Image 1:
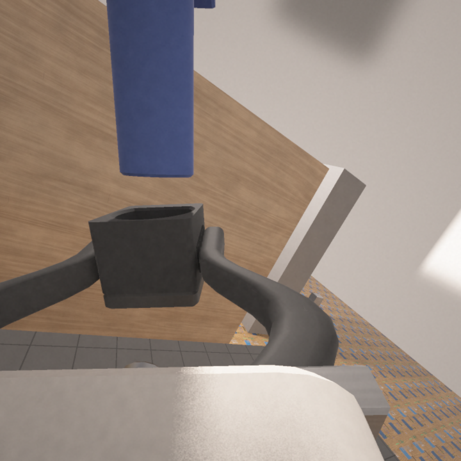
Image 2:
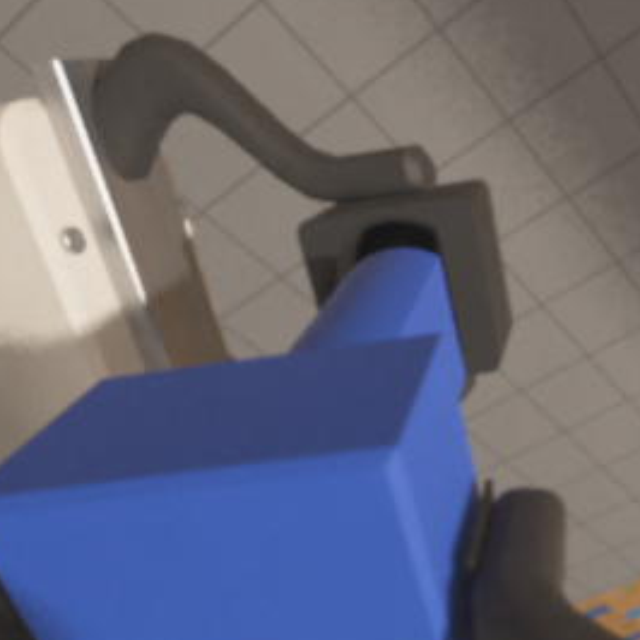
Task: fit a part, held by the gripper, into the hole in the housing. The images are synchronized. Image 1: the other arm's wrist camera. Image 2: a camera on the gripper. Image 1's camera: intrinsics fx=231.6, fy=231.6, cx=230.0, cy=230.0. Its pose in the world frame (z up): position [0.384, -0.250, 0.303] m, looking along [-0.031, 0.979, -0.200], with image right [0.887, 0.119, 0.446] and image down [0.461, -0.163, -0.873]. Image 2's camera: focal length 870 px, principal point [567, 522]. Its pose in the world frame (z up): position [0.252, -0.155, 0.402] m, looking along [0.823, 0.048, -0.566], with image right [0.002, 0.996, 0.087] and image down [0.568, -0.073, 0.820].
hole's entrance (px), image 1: [154, 211]
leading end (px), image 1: [158, 175]
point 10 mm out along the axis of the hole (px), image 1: [151, 181]
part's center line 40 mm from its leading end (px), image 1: [153, 41]
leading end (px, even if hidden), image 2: [411, 322]
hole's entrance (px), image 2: [401, 299]
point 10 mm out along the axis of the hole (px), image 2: [390, 313]
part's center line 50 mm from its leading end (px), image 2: [339, 468]
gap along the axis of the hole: 12 mm
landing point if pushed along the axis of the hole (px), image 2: [424, 305]
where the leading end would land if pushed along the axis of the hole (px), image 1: [162, 209]

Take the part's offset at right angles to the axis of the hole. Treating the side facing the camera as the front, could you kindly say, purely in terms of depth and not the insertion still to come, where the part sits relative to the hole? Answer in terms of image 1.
Behind it

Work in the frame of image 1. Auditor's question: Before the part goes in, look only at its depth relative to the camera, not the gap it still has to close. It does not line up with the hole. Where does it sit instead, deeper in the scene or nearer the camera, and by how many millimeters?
Deeper in the scene, 3 mm

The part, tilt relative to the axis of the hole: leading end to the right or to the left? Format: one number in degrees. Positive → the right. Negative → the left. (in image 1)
-4

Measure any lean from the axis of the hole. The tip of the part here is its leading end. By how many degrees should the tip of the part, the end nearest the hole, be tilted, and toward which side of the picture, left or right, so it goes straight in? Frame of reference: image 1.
4° to the right

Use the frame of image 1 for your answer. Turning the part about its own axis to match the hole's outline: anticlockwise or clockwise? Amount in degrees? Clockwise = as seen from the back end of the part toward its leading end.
0 deg

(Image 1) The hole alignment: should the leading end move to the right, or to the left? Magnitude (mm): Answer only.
left, 3 mm

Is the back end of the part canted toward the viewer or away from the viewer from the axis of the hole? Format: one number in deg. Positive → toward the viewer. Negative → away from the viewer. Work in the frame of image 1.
1

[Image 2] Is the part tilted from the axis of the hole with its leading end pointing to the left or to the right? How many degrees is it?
left, 1 deg
